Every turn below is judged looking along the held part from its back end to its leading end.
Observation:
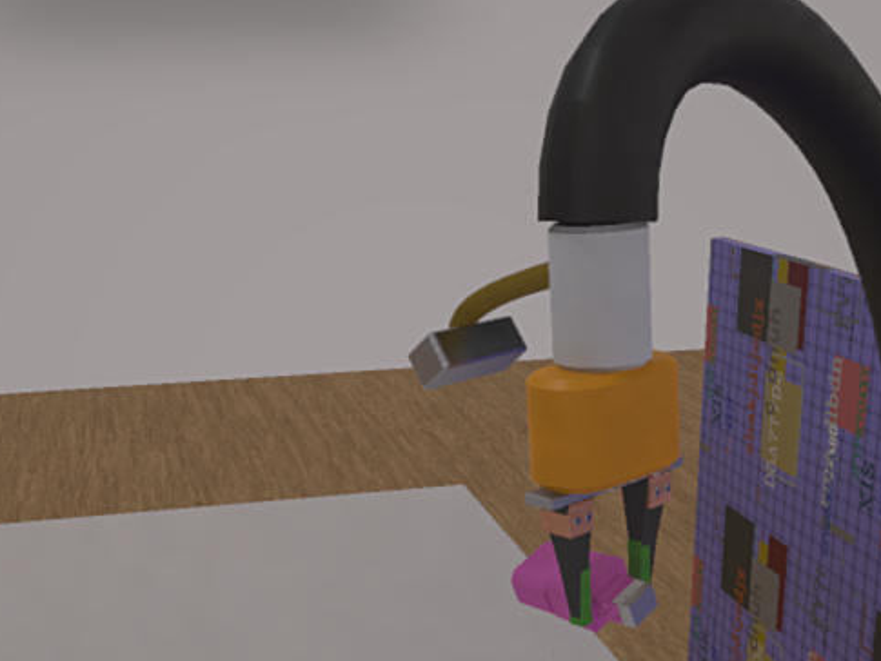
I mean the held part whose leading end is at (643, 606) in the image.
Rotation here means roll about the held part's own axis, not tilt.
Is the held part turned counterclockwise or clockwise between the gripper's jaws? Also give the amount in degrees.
clockwise, 20°
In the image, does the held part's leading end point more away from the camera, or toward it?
toward
